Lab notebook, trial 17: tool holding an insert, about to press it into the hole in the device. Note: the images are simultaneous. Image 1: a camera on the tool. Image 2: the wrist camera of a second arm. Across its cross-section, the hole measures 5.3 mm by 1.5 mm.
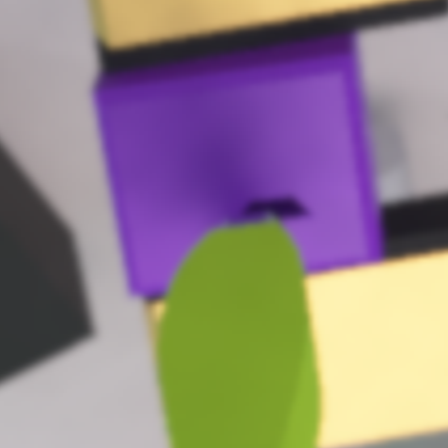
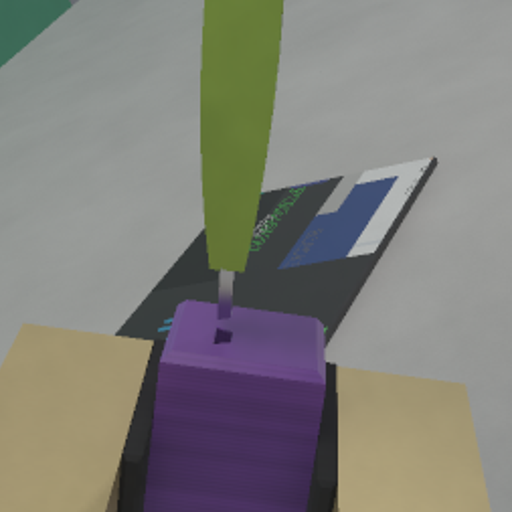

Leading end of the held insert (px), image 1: (249, 222)

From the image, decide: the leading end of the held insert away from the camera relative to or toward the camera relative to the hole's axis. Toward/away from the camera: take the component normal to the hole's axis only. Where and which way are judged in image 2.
Away
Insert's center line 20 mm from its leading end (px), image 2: (239, 95)
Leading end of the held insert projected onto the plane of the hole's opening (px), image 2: (222, 330)
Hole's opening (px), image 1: (272, 210)

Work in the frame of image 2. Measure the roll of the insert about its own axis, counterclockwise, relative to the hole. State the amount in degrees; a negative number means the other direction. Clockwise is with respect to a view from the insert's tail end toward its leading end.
0
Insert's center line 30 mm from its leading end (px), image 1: (239, 395)
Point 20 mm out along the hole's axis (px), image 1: (263, 301)
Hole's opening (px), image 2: (223, 336)
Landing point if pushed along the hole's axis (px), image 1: (250, 215)
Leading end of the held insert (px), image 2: (225, 313)
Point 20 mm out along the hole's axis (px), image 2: (250, 119)

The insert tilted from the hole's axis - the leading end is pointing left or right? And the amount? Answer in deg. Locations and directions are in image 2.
Right, 3°

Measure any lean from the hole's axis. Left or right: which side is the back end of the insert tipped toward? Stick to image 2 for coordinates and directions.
Left
